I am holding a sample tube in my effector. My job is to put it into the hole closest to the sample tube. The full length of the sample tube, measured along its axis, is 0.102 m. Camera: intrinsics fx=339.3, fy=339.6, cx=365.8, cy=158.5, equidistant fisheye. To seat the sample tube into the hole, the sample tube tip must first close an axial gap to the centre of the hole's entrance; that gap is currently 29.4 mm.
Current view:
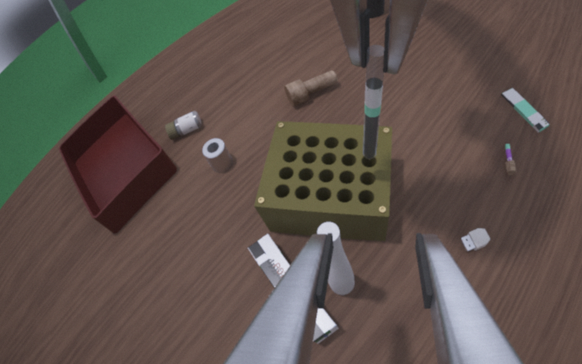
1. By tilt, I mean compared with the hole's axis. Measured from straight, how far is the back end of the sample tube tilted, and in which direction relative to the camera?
2°, toward the camera

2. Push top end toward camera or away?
away

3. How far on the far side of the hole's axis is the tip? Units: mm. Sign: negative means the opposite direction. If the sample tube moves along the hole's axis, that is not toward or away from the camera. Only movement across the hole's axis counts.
4

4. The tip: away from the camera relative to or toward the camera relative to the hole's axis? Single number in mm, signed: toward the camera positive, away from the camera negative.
-4

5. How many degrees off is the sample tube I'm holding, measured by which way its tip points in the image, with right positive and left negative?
-2°

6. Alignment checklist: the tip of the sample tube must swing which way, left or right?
right
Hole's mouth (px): (367, 178)
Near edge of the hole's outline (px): (367, 184)
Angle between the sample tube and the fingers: 2°
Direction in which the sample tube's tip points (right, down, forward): [-0.03, 0.54, 0.84]
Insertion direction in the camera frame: [0.00, 0.56, 0.83]
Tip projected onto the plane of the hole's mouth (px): (369, 174)
